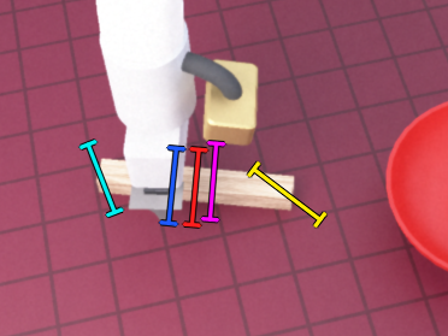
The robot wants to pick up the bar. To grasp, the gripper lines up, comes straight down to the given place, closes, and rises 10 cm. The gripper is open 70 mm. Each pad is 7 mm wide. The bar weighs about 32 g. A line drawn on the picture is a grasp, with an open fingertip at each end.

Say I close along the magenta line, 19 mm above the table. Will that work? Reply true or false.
false
